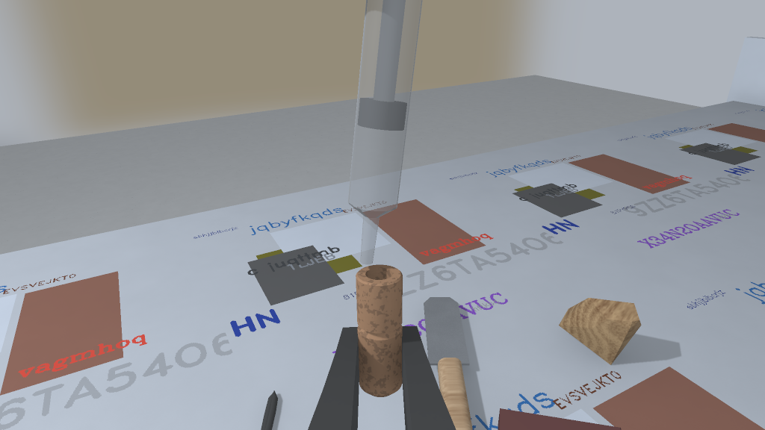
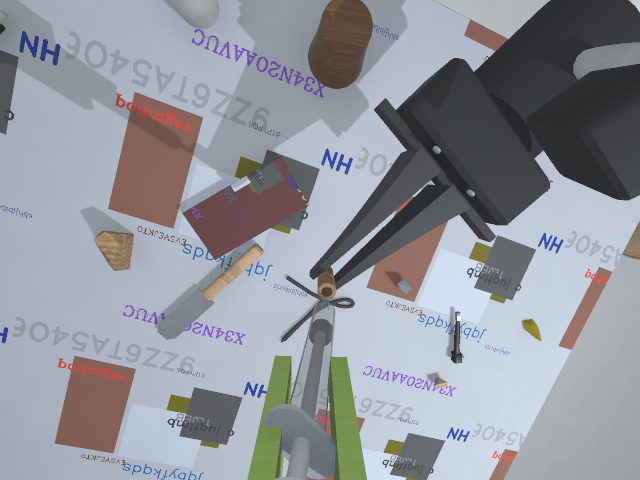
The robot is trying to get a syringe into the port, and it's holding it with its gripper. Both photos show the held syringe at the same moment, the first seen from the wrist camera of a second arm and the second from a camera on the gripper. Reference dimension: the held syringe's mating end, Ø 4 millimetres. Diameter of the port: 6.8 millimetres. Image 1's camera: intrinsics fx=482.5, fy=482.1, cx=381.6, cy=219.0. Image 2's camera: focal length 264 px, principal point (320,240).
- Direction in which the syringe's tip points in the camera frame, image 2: [0.09, -0.19, 0.98]
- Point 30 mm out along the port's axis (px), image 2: (329,318)
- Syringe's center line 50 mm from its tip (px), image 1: (388,55)
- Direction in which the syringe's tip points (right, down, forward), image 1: [-0.11, 0.95, 0.29]
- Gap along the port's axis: 1.7 mm
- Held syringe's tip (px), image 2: (326,299)
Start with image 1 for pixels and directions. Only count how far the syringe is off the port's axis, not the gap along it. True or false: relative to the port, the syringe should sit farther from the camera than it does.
False
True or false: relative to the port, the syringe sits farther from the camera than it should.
True
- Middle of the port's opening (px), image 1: (379,273)
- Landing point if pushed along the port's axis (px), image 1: (366,268)
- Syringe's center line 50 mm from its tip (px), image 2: (318,348)
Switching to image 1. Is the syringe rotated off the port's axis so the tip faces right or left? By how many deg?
Left, 7 degrees
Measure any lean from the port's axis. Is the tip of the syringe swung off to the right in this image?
No.
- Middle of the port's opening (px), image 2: (326,291)
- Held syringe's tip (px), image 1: (366,262)
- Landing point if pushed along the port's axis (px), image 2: (326,298)
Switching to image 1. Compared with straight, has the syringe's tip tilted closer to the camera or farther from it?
Closer to the camera.
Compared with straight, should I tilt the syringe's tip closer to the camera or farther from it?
Farther from the camera.
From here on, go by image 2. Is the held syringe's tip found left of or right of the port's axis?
Left
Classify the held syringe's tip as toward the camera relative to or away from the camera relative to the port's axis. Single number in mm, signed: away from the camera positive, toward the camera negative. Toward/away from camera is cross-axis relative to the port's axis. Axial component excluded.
+4.6
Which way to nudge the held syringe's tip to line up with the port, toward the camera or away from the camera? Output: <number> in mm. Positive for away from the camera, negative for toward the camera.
-4.6
